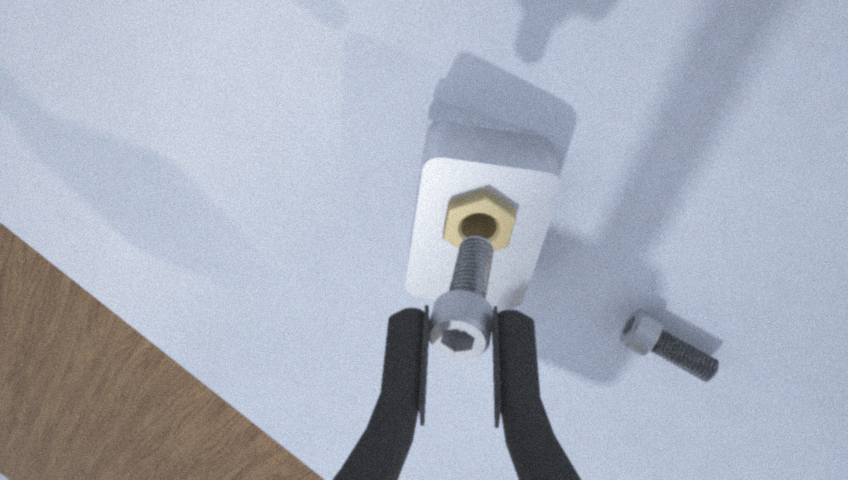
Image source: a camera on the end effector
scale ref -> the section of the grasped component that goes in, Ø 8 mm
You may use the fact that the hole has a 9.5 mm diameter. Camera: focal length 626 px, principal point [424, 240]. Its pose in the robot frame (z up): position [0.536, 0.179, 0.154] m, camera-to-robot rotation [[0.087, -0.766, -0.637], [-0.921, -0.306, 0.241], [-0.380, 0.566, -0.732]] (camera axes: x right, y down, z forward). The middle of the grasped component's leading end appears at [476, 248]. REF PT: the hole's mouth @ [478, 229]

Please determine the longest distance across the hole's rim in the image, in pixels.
36 px

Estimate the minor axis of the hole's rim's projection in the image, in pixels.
28 px

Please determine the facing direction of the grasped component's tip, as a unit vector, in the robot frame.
[0.02, 0.19, -0.98]

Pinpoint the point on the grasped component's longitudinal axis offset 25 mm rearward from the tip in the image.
[459, 330]

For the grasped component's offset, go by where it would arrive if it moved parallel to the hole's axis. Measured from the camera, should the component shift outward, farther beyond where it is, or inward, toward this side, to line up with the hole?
Outward

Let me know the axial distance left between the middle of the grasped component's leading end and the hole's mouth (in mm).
21 mm

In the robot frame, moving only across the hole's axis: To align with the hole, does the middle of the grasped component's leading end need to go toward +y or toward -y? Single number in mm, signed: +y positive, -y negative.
-2

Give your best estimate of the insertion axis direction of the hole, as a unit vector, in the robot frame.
[0.01, 0.33, -0.94]

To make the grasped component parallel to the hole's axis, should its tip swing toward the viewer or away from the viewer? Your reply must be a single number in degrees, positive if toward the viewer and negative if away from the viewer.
1

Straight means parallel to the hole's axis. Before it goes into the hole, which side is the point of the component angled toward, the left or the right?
It's angled toward the right.

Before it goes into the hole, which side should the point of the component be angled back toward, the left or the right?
It should be angled back toward the left.

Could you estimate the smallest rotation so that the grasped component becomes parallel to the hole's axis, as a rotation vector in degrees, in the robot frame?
[8, 0, 0]

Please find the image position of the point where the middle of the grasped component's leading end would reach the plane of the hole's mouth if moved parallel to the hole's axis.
[475, 193]

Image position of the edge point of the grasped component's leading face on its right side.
[493, 249]

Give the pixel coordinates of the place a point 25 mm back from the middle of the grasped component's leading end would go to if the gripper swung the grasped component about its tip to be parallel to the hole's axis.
[477, 332]

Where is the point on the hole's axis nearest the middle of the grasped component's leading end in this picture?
[479, 285]

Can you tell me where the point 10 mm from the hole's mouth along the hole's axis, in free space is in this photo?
[479, 254]

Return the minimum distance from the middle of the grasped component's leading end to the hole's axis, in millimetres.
12 mm
